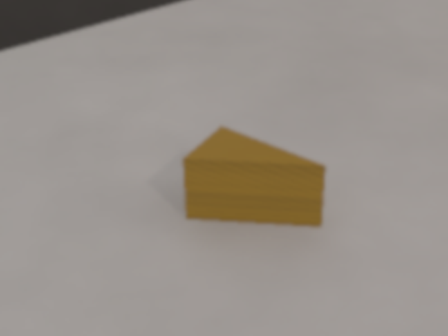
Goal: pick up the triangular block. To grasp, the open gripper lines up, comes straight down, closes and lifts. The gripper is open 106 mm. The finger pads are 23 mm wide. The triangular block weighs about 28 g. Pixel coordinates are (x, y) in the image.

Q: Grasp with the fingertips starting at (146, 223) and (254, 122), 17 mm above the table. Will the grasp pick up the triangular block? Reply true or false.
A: true
